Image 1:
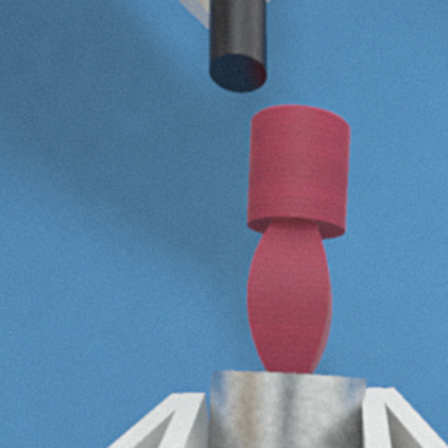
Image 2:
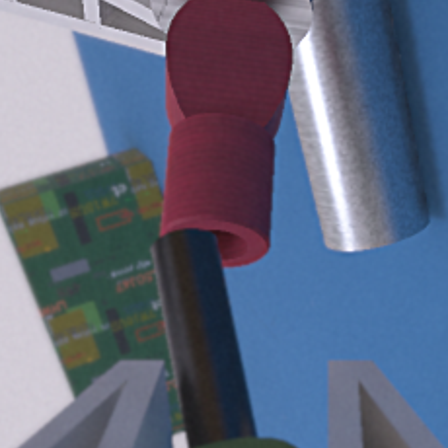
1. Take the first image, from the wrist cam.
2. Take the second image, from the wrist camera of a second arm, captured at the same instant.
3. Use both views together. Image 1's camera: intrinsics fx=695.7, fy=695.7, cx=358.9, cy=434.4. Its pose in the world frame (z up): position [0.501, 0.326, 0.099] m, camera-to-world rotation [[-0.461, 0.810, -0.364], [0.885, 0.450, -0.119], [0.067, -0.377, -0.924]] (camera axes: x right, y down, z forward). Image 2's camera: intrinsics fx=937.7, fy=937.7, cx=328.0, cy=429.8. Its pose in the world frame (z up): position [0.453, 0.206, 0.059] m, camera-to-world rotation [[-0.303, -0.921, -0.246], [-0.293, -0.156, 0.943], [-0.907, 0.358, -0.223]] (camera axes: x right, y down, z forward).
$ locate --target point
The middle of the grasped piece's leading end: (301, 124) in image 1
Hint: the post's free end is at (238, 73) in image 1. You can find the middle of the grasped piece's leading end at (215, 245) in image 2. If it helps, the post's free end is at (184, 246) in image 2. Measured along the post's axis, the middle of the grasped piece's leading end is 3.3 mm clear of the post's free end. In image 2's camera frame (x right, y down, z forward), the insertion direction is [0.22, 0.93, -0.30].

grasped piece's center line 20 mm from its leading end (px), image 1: (292, 313)
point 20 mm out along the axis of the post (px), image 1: (238, 257)
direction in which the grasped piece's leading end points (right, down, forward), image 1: [0.05, -1.00, -0.06]
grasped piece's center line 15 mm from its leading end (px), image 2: (225, 109)
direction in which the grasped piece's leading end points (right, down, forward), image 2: [-0.03, 0.96, -0.27]
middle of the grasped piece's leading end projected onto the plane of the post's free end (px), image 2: (221, 275)
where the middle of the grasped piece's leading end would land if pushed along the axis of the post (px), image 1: (300, 96)

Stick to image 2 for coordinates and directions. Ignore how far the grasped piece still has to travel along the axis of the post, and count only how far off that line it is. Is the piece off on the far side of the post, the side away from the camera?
Yes

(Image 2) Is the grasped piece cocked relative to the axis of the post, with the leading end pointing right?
no

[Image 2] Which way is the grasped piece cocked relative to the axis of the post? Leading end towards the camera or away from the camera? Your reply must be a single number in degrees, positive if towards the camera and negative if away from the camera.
-3
